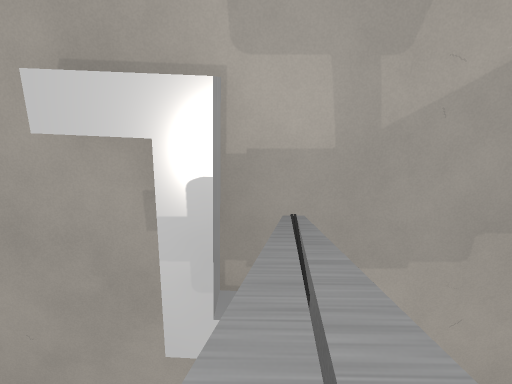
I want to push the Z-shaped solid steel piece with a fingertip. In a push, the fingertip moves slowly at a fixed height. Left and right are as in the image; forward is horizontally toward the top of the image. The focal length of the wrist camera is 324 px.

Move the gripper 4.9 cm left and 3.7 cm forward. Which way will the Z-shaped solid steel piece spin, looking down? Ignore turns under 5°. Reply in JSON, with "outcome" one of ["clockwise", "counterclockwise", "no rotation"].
{"outcome": "counterclockwise"}
